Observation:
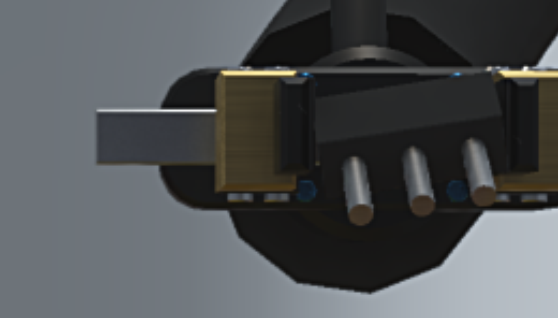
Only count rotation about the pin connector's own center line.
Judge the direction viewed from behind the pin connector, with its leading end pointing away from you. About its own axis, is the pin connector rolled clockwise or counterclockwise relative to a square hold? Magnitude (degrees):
10° clockwise

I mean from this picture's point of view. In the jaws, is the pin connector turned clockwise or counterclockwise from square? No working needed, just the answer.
Counterclockwise
